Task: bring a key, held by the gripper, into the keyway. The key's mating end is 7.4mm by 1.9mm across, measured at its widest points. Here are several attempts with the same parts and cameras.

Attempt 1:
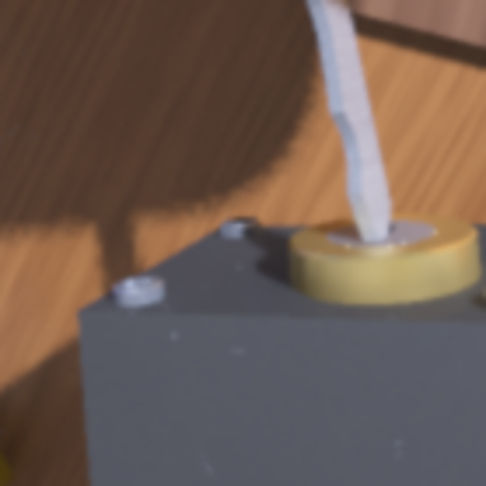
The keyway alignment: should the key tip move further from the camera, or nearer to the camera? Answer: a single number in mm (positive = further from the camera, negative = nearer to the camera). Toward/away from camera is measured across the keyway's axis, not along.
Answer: 4.1
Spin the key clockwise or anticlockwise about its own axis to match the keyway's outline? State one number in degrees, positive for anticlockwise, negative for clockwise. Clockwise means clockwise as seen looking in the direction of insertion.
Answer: 11
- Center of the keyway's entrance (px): (381, 233)
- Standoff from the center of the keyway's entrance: 0.3 mm

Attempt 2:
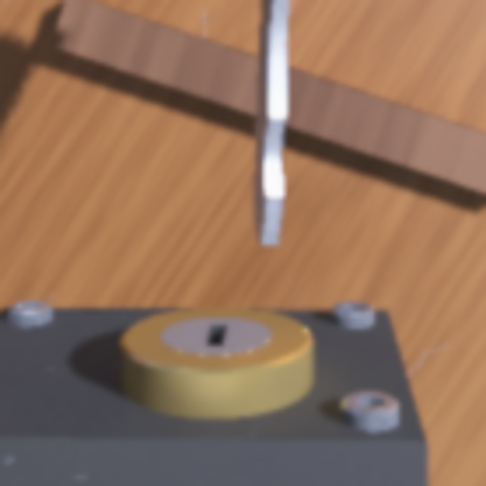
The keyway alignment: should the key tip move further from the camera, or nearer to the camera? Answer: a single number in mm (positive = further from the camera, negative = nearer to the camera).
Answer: -0.6
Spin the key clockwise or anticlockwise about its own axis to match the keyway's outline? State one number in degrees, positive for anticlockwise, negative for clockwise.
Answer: -16
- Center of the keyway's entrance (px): (216, 335)
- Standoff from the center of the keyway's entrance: 10.9 mm

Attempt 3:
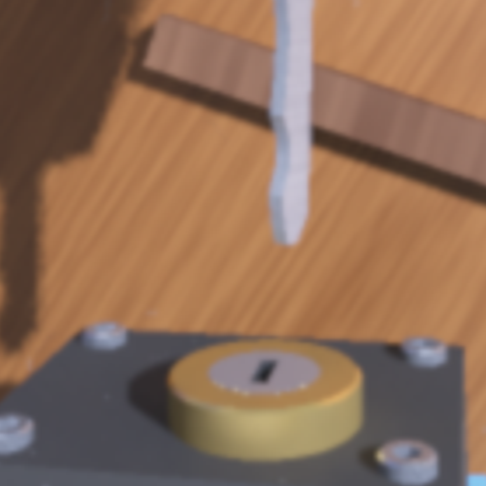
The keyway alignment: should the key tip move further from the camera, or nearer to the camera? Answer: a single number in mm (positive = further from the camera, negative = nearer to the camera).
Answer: -2.2
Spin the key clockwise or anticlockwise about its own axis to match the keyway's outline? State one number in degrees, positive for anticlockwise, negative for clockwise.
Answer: 20
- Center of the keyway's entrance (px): (264, 371)
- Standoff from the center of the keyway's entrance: 14.8 mm

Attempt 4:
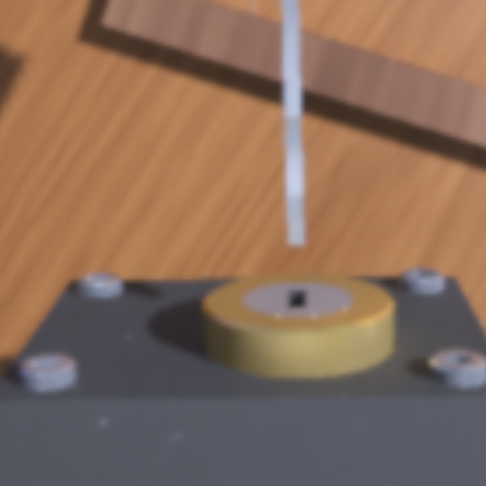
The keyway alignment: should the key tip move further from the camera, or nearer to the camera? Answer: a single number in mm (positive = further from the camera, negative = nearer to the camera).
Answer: 0.0
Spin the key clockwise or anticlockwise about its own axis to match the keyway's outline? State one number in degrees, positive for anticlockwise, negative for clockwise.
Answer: 0
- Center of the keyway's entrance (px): (297, 299)
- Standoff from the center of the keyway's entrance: 6.8 mm
